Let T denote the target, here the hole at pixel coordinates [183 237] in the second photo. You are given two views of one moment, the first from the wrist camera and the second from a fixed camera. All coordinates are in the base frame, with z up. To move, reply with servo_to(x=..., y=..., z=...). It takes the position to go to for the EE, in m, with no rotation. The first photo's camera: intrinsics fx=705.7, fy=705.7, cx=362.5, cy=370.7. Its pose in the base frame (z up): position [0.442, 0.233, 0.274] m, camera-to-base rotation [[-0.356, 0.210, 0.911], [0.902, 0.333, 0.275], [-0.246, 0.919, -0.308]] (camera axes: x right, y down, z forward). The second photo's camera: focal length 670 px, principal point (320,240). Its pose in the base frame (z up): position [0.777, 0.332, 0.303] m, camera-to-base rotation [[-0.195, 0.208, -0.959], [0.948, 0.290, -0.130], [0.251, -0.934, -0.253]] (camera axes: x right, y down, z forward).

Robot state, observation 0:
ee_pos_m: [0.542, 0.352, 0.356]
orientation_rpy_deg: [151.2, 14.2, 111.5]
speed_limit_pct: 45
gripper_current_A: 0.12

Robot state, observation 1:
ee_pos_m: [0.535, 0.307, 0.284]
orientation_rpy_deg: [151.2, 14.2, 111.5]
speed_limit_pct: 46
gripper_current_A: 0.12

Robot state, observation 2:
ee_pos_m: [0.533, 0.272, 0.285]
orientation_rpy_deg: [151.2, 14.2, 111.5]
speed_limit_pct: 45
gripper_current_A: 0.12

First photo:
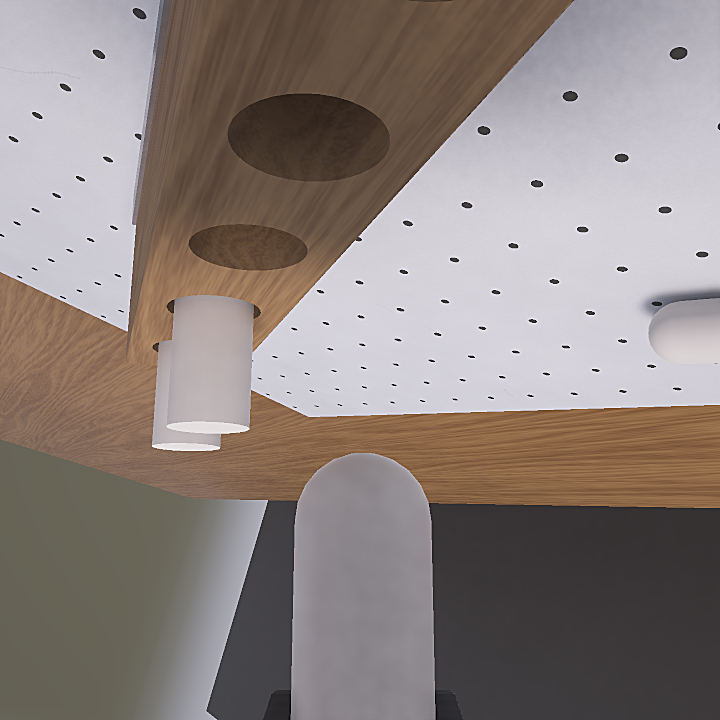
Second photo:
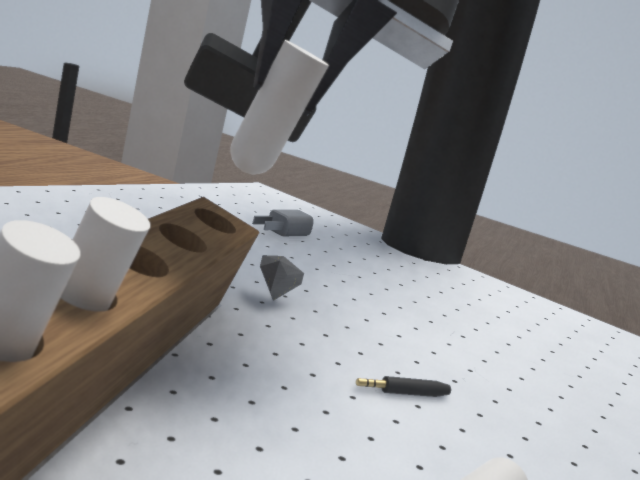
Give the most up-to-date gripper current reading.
0.12 A
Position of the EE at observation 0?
[0.542, 0.352, 0.356]
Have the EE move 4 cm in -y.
servo_to(x=0.533, y=0.232, z=0.285)
